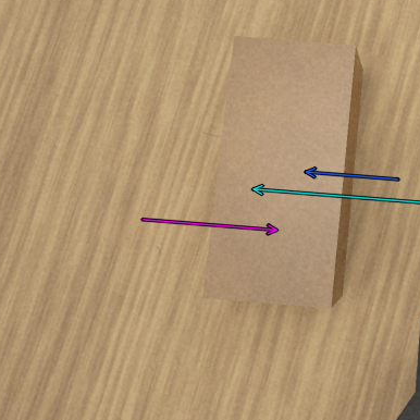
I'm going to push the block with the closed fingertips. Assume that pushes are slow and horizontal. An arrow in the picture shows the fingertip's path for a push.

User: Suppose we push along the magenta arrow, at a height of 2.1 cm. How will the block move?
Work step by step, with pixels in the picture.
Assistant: The push goes from (142, 219) to (276, 230).
In the picture, it goes mostly right.
The center of mass is at (291, 172). Projected to the push's height, it's at (285, 170).
The push's line passes below the center of mass.
Pushing right, below the center of mass, turns it counterclockwise.
Answer: It slides, and turns counterclockwise by about 30° (seen from above).
